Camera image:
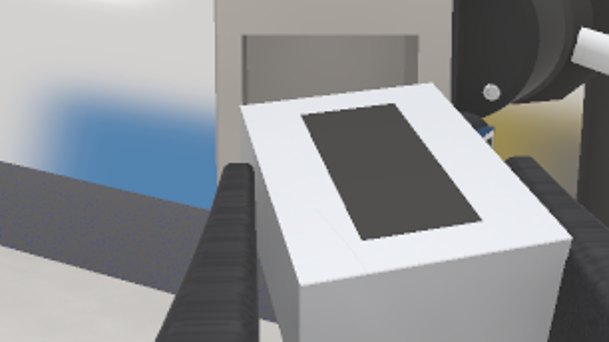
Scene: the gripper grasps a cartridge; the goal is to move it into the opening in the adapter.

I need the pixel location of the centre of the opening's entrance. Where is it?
[329, 81]

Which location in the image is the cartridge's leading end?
[336, 138]

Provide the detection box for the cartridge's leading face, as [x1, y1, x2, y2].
[239, 82, 431, 193]

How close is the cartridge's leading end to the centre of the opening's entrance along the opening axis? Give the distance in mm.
Hard to tell from nearly end-on: probably 7 to 21 mm. A look from the side would settle it.

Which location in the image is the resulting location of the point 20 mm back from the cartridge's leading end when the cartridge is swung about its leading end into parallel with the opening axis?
[345, 181]

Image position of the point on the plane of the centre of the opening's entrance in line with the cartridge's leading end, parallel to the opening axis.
[330, 112]

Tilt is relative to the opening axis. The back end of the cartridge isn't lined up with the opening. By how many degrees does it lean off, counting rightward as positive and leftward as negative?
+14.6°

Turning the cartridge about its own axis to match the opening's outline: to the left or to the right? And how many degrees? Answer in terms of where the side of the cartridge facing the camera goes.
1.6° right

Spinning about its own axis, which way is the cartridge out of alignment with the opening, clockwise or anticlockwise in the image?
It's out anticlockwise.

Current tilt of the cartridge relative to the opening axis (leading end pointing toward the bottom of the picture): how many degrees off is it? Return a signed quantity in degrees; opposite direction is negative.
-16.5

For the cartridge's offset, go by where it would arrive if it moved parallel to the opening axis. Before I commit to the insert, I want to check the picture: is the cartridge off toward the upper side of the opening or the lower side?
It's off toward the lower side in the picture.

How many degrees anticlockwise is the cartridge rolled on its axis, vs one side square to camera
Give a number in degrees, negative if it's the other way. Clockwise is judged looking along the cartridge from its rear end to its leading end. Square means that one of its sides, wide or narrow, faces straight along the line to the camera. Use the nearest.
-25.7
